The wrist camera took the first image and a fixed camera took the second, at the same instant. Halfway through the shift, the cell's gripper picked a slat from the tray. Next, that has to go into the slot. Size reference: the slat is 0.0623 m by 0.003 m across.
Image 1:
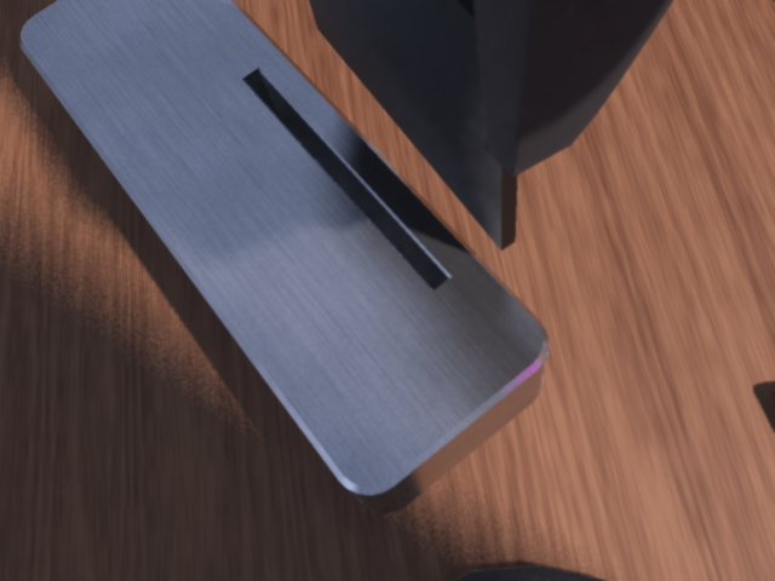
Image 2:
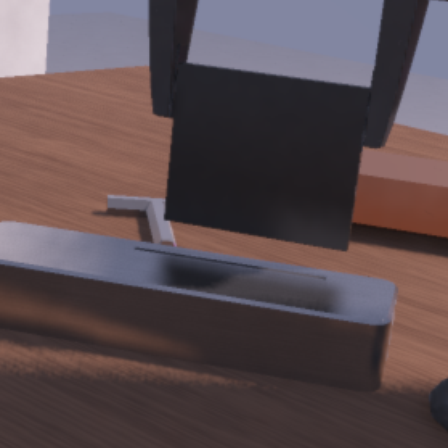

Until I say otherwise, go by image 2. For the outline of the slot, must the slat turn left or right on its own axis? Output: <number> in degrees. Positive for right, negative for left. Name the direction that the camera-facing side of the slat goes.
4
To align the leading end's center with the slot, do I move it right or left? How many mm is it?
Left, 7.3 mm
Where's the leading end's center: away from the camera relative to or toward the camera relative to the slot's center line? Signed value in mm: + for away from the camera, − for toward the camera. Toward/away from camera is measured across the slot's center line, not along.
13.1
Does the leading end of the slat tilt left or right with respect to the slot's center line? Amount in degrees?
0 degrees
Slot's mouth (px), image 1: (338, 170)
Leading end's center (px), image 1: (408, 127)
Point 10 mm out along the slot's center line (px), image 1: (329, 141)
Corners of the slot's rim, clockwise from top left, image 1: (244, 79), (258, 69), (448, 276), (432, 288)
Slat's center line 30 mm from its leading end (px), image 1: (388, 15)
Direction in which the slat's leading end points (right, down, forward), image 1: [0.13, 0.40, 0.91]
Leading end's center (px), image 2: (254, 234)
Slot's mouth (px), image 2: (228, 262)
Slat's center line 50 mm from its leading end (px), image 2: (272, 83)
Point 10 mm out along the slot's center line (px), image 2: (231, 232)
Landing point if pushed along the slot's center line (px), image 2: (252, 253)
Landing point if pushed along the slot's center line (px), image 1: (411, 146)
